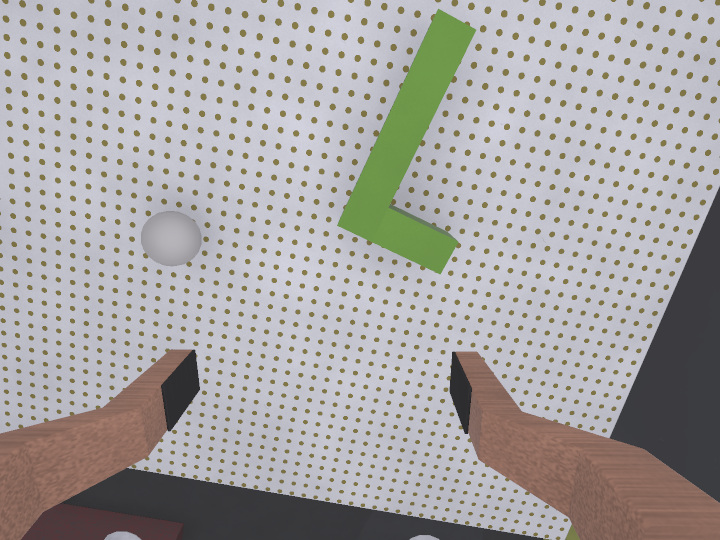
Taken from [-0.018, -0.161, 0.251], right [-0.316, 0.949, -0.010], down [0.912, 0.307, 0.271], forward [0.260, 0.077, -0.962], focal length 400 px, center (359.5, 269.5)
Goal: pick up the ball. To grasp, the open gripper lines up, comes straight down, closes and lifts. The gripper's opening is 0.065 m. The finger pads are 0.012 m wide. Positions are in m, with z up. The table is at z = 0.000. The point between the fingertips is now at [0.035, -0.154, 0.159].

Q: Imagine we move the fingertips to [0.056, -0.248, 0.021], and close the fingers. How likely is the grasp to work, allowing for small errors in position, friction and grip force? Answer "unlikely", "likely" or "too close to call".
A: too close to call

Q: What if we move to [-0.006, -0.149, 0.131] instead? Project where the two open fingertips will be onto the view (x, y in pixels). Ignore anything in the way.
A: [280, 209] and [499, 210]

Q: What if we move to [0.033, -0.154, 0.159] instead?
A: [199, 362] and [453, 364]

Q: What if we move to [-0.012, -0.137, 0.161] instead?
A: [313, 218] and [603, 219]

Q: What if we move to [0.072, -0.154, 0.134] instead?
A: [203, 424] and [395, 425]

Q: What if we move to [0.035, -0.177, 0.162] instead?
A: [99, 350] and [365, 352]

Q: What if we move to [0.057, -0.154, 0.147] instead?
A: [198, 412] and [416, 414]

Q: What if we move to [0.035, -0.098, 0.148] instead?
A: [398, 405] and [620, 407]

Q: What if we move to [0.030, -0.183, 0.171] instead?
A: [52, 340] and [348, 342]
